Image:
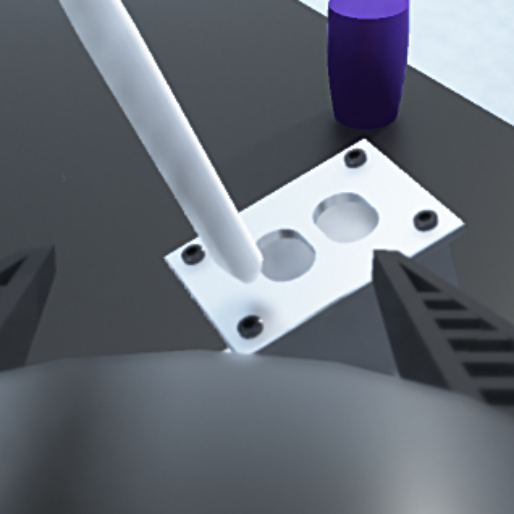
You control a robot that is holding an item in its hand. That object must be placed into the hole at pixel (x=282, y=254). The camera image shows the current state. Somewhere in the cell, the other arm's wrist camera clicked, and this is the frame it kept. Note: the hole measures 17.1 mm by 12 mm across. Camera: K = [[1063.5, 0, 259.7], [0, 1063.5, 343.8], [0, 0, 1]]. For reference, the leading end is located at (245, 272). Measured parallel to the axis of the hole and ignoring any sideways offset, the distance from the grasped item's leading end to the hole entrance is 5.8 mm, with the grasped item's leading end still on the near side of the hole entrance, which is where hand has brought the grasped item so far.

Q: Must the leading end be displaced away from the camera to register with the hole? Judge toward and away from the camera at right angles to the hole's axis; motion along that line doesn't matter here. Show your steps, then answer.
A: Leading end at (245, 272), hole at (282, 254)
Gap along the axis ≈ 5.8 mm
Pushed straight in, it lands at (254, 292)
Its miss has a component of 23.2 px towards the camera
Scale that way ≈ 3.21 px/mm
Offset = 23.2 / 3.21 = 7.2 mm
=> yes
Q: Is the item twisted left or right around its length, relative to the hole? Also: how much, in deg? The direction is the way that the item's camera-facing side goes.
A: right, 11 degrees
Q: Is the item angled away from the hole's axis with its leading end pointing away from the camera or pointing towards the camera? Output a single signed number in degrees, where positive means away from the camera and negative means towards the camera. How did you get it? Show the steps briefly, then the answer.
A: If it were straight, the item would be seen about 49° from end-on
It's seen about 48° from end-on
Its back end leans 49 - 48 = 1° towards the camera, so its leading end points away from the camera
=> 1
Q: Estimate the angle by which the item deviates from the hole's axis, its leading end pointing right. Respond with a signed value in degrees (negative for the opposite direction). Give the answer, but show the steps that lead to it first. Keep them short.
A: Leading end at (245, 272)
50 mm back along its center line: (134, 80)
If it were straight, that would be at (154, 67)
The difference has a component of 23.3 px left
At about 5.95 px/mm, that's 23.3 / 5.95 = 3.9 mm
Its back end leans asin(3.9 / 50) = 4° that way, so its leading end points right
=> 4
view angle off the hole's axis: 49 degrees
